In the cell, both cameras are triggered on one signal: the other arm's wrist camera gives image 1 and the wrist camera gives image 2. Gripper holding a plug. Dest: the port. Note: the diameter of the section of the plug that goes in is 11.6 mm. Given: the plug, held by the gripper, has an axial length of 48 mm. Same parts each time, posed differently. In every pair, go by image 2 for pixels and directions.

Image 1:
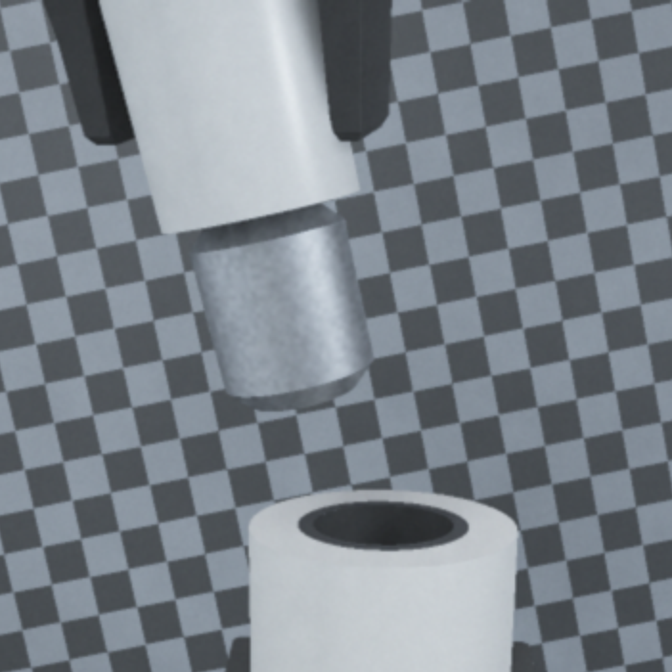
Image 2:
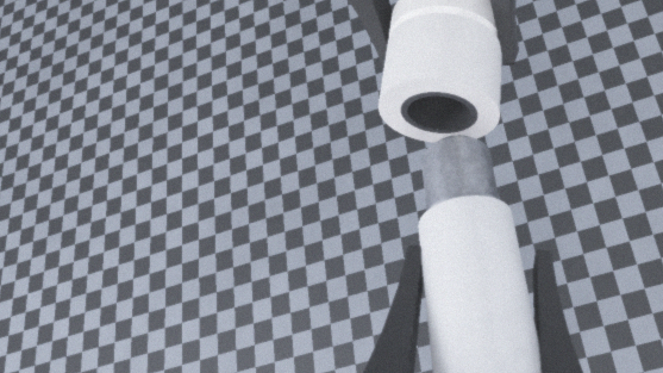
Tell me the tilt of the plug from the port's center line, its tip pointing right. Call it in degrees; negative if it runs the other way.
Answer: -10

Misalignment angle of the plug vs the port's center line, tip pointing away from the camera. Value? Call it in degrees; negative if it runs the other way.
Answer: 9

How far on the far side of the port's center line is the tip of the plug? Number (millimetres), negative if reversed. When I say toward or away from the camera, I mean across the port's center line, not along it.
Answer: -8.8

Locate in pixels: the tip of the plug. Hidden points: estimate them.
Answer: [454, 149]

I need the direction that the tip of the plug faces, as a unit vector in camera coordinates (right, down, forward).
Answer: [-0.14, -0.77, 0.62]

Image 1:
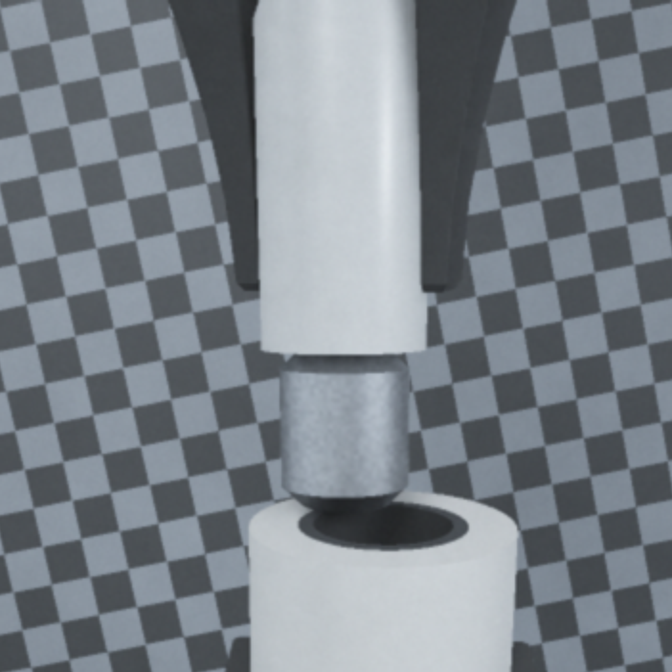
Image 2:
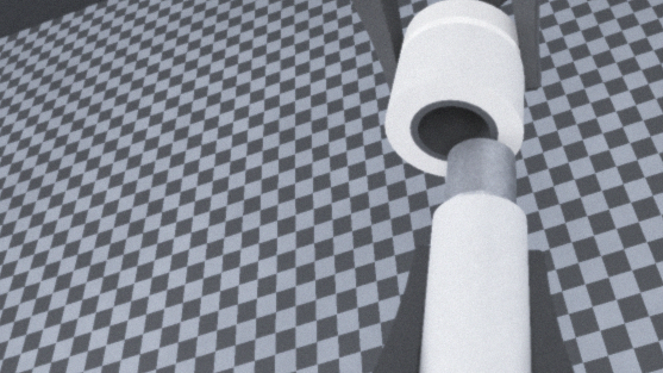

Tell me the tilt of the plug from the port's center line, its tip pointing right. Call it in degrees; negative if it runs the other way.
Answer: -2

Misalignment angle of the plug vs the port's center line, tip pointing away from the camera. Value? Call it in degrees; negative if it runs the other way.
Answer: -3

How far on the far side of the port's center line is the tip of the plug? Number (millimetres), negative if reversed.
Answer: 3.9

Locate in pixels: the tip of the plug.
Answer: [481, 153]

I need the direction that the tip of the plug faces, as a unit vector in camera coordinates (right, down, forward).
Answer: [0.03, -0.74, 0.67]

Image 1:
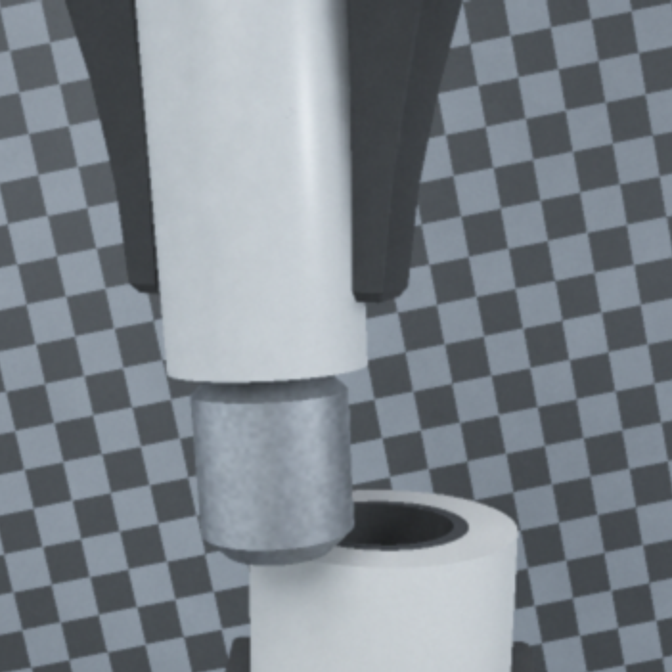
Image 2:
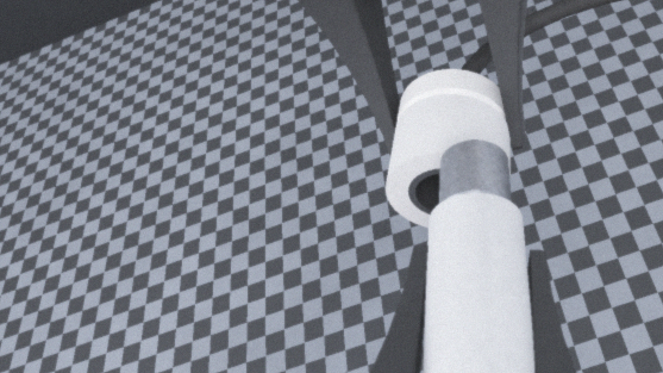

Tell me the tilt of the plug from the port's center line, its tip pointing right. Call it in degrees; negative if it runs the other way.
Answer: -3

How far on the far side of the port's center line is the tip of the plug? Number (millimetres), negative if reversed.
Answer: -12.1

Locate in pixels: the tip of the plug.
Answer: [474, 155]

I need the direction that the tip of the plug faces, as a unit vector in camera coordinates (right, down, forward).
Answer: [-0.02, -0.71, 0.70]

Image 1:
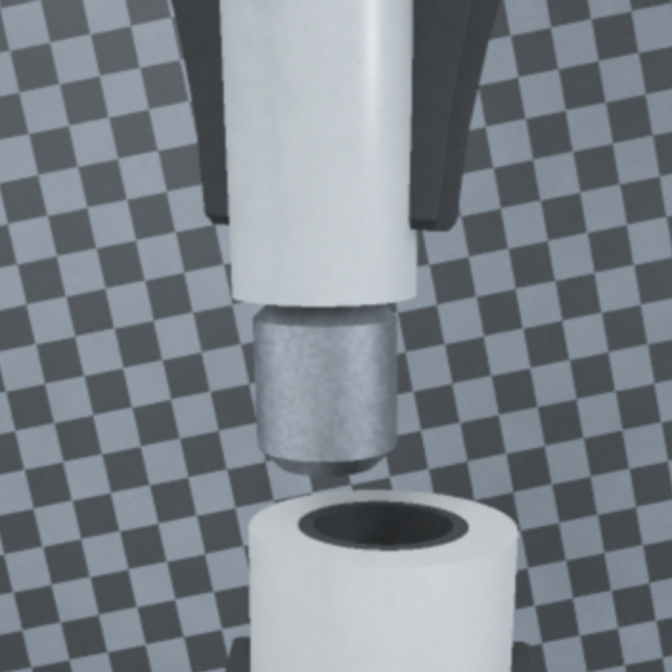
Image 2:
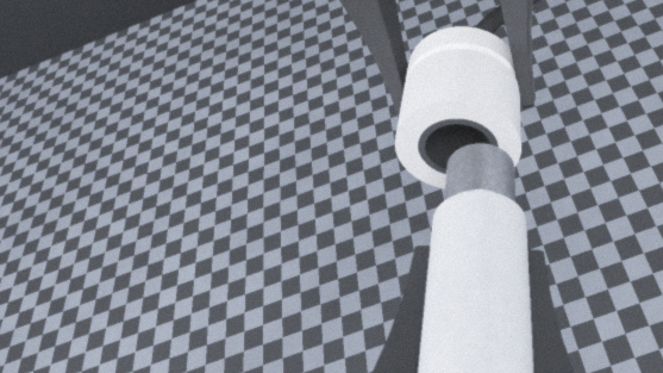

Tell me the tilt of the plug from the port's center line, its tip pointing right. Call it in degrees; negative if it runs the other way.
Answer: 0

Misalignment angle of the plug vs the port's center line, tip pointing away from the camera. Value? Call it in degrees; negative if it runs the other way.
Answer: 2

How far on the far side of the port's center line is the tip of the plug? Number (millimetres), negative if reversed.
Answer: -2.6

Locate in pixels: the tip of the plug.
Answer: [480, 161]

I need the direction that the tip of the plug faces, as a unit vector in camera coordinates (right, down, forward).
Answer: [0.02, -0.65, 0.76]

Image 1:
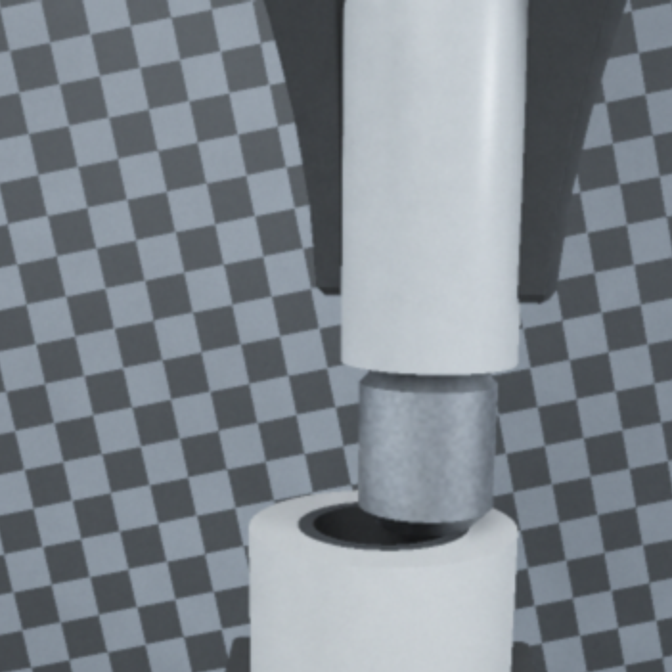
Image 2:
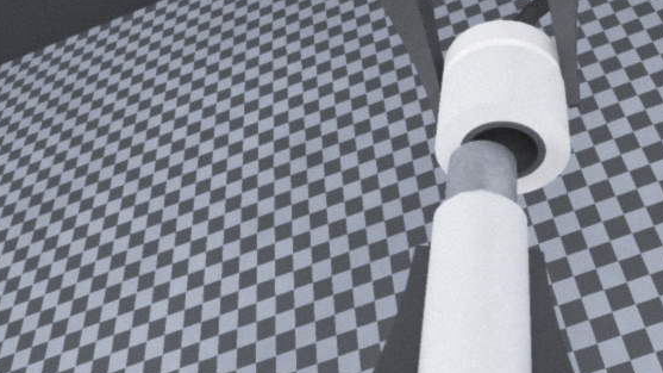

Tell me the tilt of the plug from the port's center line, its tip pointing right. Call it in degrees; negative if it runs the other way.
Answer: 0

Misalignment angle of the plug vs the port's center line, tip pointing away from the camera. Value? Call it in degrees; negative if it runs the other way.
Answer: 0

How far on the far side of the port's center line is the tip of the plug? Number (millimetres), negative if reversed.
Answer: 1.2

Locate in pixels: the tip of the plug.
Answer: [482, 157]

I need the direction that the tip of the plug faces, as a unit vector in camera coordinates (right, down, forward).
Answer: [0.03, -0.70, 0.72]

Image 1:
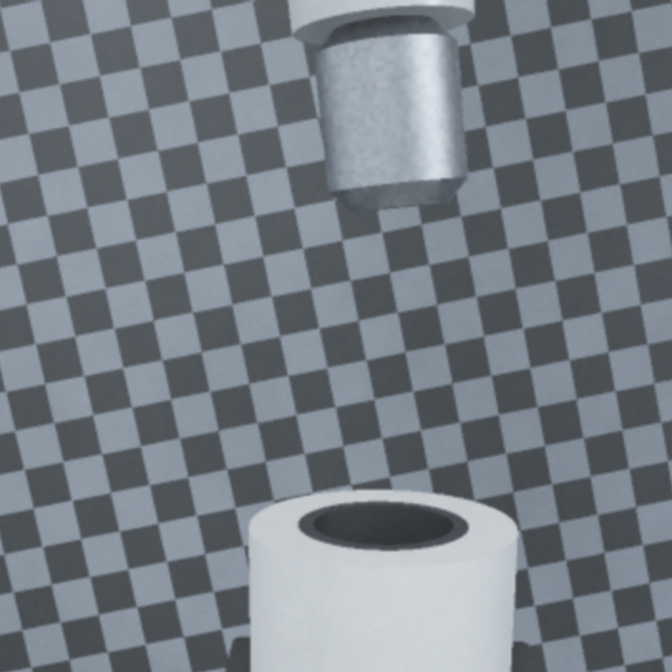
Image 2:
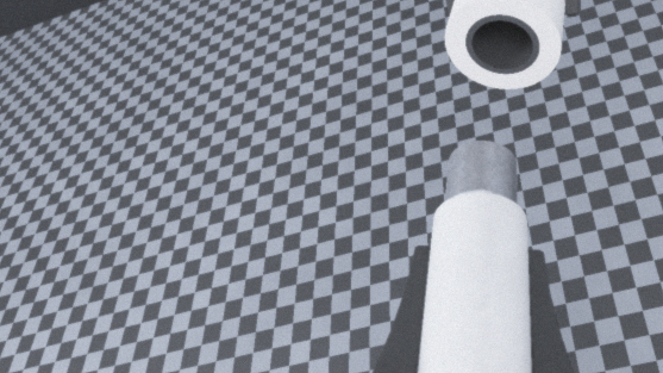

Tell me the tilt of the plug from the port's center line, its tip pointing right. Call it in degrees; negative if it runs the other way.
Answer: -6

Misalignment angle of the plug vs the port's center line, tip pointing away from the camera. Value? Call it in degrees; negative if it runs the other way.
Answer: 2

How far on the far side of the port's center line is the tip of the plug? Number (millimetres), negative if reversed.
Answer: 3.3

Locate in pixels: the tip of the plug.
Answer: [482, 157]

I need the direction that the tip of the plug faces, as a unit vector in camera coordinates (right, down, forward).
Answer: [0.03, -0.70, 0.72]
